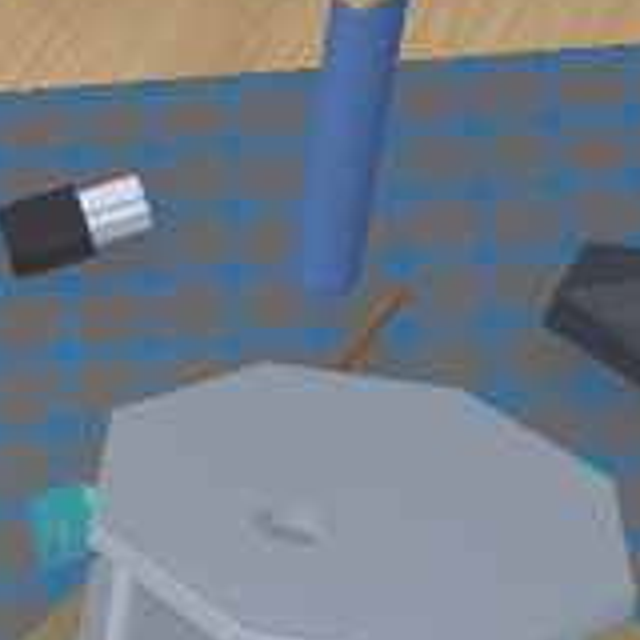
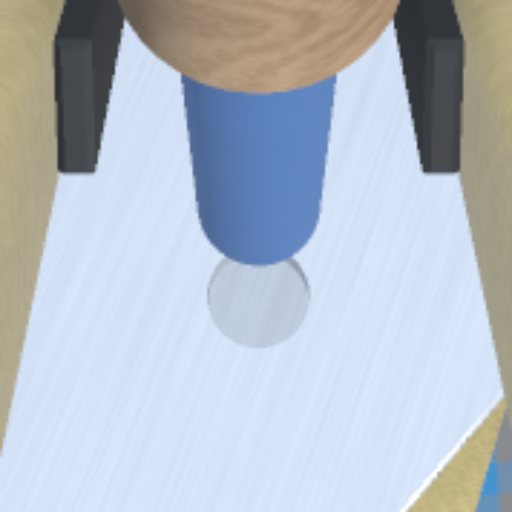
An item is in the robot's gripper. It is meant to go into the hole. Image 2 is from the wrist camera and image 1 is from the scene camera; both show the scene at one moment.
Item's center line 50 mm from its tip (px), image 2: [258, 33]
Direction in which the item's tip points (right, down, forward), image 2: [0.00, 0.47, 0.88]
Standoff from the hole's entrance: 50.0 mm
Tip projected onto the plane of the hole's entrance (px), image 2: [258, 308]
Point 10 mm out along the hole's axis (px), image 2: [258, 278]
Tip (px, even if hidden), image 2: [258, 206]
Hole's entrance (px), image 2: [258, 295]
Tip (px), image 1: [322, 282]
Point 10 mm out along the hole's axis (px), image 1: [299, 477]
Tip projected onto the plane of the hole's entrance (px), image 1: [282, 522]
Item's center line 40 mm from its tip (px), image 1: [357, 73]
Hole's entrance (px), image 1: [291, 524]
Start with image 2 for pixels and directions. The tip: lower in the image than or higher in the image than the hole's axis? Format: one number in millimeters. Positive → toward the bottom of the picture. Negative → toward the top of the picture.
1.7
